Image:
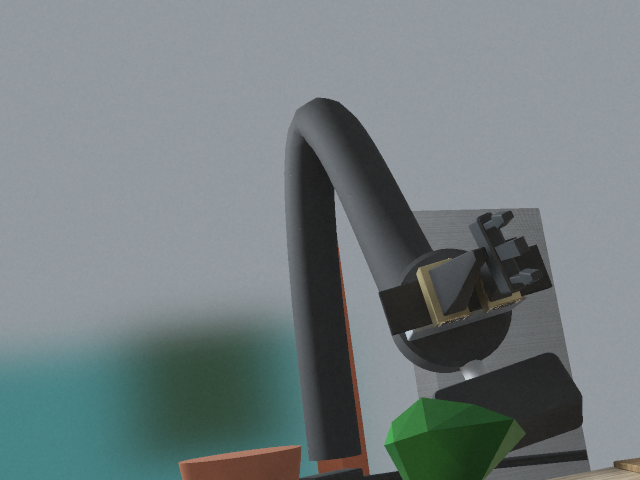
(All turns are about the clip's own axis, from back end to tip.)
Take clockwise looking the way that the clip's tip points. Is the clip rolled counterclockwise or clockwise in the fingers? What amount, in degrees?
Clockwise, 8°
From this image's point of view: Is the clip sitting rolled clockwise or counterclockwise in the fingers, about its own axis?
Counterclockwise
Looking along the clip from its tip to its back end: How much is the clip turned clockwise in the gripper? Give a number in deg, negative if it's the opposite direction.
-8
